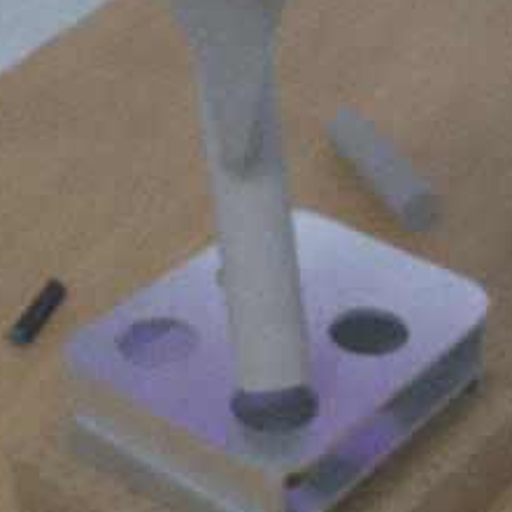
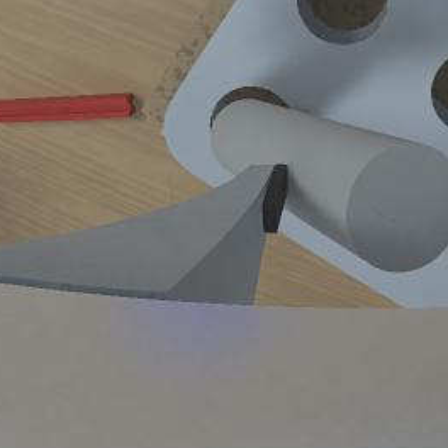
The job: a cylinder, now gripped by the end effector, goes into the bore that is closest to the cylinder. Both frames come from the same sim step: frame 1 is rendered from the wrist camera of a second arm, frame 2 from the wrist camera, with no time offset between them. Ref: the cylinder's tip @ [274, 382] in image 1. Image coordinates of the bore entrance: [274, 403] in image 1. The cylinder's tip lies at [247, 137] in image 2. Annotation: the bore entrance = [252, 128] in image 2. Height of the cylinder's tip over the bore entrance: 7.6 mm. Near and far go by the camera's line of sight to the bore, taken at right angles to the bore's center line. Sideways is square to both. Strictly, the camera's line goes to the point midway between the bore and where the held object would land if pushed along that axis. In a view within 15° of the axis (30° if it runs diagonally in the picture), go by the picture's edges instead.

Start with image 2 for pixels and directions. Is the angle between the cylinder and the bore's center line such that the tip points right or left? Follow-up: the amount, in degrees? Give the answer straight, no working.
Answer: left, 18 degrees
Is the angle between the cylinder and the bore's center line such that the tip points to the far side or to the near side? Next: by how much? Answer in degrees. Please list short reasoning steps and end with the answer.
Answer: Tip at [247, 137]
50 mm back along its center line: [317, 169]
If it were straight, that would be at [203, 215]
The difference has a component of 83.4 px to the near side
At about 4.51 px/mm, that's 83.4 / 4.51 = 18.5 mm
Its back end leans asin(18.5 / 50) = 22° that way, so its tip points to the far side
Answer: far side, 22 degrees
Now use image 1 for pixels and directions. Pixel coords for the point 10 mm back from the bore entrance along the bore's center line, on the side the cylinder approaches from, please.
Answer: [275, 375]
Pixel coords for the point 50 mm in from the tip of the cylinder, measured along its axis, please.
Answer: [250, 197]
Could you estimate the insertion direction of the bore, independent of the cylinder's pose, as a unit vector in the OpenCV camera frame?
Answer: [-0.04, 0.78, 0.63]
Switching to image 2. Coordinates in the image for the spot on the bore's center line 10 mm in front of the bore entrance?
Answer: [246, 140]
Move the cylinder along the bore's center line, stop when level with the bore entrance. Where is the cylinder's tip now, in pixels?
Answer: [252, 128]
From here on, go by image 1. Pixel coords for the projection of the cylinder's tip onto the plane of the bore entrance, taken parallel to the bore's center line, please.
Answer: [274, 403]
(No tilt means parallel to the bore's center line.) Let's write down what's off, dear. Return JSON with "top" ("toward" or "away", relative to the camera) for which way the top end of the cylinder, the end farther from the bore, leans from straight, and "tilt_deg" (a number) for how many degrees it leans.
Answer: {"top": "away", "tilt_deg": 28}
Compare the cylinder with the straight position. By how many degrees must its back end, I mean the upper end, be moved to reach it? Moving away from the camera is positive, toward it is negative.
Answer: -28°
